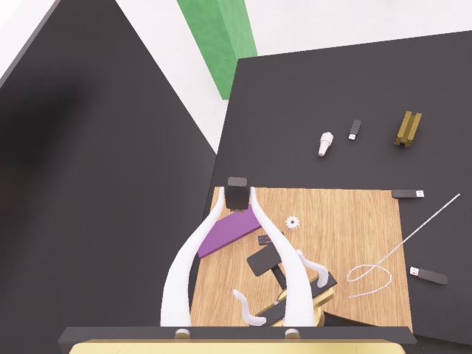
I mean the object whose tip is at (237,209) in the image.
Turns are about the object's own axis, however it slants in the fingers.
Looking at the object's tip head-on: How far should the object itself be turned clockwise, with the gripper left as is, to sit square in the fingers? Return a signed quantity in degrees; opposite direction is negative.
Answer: 3.6
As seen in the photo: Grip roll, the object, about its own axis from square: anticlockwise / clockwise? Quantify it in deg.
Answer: 3.6 degrees clockwise
